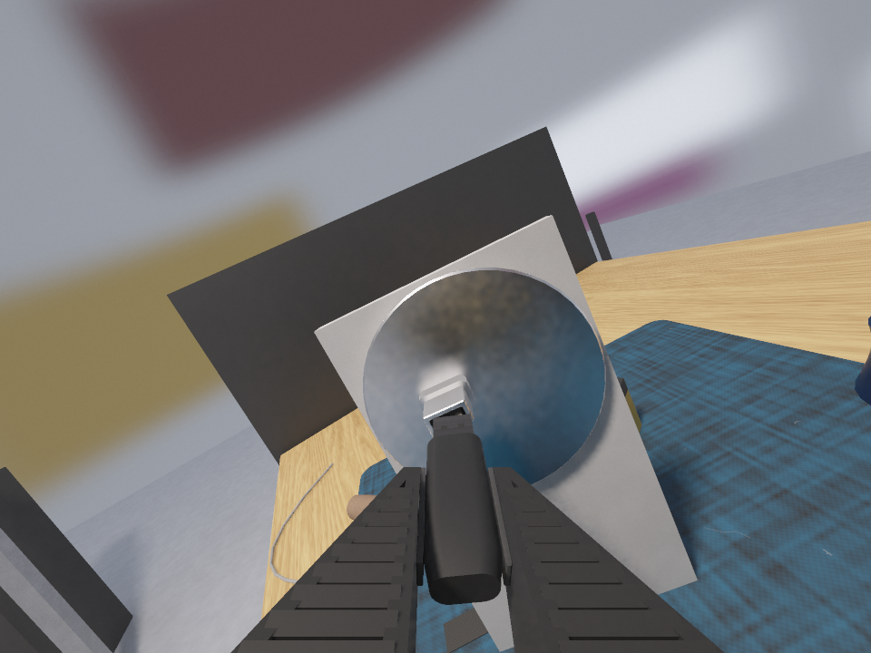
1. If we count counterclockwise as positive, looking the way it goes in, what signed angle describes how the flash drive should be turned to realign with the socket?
18°
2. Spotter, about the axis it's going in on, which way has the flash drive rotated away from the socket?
Clockwise
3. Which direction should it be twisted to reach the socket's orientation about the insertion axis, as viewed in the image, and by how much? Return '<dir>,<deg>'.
counterclockwise,18
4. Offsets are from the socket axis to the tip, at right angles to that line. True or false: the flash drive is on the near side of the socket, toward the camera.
True
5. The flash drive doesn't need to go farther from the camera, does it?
Yes, it does.
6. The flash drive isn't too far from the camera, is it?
No, it isn't.
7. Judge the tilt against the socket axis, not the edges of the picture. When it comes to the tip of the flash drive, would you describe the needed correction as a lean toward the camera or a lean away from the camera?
Away
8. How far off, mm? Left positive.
-1 mm
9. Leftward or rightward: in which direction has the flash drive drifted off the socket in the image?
Rightward
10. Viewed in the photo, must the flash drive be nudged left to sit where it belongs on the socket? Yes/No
Yes
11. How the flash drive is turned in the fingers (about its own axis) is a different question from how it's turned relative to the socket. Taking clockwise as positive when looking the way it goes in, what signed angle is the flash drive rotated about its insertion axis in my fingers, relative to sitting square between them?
-8°
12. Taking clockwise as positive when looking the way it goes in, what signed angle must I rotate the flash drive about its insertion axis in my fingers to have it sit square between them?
8°
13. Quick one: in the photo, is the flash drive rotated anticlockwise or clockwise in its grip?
It's rotated anticlockwise in its grip.
